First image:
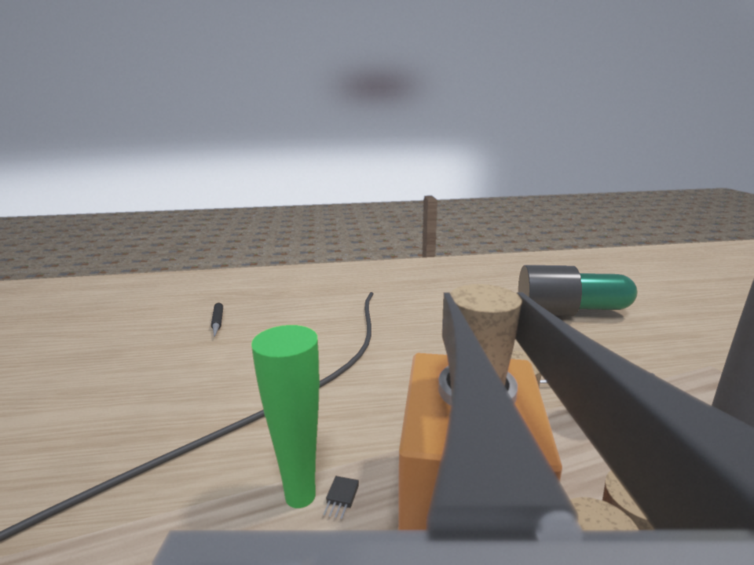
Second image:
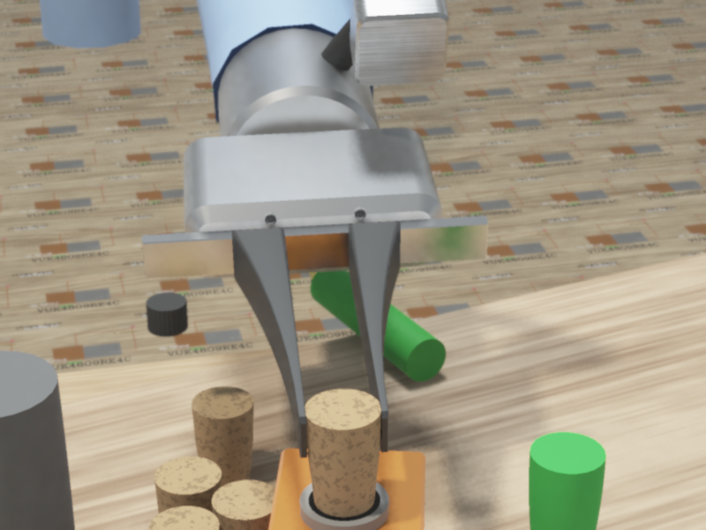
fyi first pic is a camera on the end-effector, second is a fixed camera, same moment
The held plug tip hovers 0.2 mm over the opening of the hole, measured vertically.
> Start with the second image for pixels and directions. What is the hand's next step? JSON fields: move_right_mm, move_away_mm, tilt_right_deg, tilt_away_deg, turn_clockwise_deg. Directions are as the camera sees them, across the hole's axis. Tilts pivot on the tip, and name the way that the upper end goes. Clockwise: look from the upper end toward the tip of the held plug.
{"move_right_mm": 0.0, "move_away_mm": 0.0, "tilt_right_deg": 0, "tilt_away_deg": 0, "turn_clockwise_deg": 0}
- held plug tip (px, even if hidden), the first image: (477, 380)
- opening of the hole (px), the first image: (477, 381)
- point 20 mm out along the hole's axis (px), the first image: (481, 335)
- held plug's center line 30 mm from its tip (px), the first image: (484, 310)
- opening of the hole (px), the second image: (344, 499)
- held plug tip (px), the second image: (344, 499)
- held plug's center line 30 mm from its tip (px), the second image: (343, 422)
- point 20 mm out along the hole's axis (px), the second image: (343, 449)
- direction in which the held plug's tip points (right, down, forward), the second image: [0.01, 0.89, 0.45]
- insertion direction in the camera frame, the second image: [0.00, 0.89, 0.45]
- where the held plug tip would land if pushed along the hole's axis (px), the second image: (344, 499)
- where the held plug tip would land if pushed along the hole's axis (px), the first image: (477, 381)
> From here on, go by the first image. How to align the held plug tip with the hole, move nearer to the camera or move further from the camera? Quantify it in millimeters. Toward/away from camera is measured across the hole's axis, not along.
0.0 mm
